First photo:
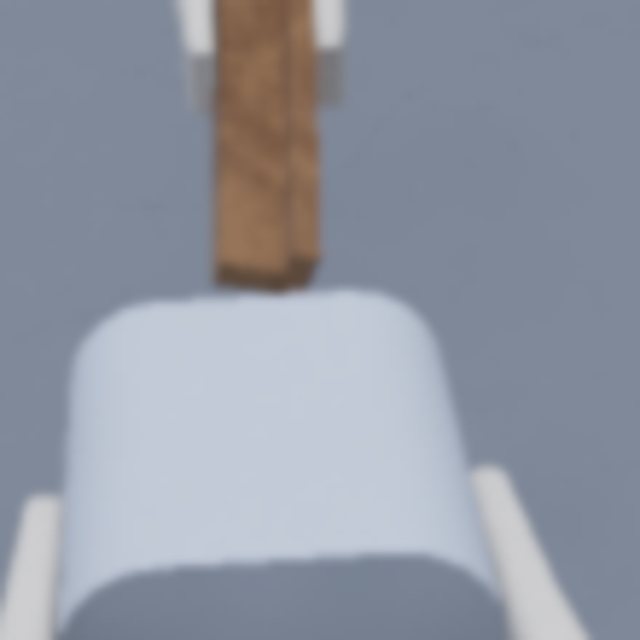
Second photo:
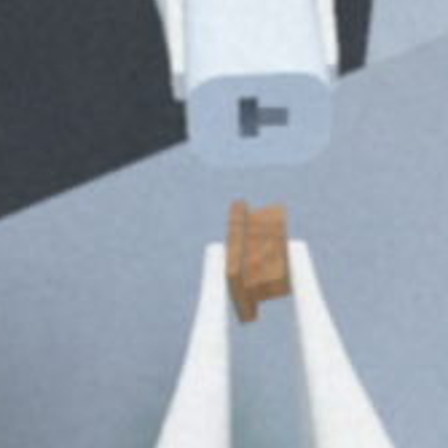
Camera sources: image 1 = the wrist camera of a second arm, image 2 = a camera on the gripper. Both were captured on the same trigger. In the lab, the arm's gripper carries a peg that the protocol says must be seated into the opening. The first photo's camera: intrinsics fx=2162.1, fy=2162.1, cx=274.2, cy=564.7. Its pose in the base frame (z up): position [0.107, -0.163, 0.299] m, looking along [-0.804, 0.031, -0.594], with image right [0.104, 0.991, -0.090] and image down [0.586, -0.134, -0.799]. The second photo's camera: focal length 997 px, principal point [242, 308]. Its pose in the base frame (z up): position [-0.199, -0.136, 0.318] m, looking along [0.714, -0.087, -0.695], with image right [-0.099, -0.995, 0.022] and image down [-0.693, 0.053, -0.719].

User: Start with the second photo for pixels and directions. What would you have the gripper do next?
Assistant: Swing the peg's back end 25.3 degrees away from the viewer, pivoting on its tip. Roll it 15.4 degrees clockwise, as seen from its back end. Move the peg 2.5 mm to the right and 1.2 mm toward the viewer. Then guide it straight in.

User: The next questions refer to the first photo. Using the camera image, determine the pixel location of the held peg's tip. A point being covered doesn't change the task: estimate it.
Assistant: [262, 283]

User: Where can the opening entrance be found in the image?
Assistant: [247, 421]

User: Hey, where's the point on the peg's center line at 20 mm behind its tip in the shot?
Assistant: [261, 115]

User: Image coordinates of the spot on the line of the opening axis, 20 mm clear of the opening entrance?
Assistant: [237, 306]

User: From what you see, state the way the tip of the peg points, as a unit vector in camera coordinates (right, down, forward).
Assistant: [0.01, 0.85, -0.53]

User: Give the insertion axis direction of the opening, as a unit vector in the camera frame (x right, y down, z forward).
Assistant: [0.05, 0.54, -0.84]

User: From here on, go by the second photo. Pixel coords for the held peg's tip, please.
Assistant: [260, 217]

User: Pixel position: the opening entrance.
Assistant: [264, 118]

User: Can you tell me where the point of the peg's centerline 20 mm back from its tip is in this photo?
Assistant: [260, 254]

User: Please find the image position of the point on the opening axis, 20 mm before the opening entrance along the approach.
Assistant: [271, 185]

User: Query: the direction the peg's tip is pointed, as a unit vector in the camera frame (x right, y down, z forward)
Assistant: [0.02, -0.38, 0.92]

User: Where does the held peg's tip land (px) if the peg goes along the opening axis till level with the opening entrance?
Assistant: [251, 124]

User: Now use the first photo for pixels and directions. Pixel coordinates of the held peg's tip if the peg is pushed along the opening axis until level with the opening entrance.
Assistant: [279, 434]

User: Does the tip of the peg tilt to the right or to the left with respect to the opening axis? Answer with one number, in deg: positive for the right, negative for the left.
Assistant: -4.2

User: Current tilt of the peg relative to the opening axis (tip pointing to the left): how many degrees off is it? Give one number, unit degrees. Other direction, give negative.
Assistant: +4.2
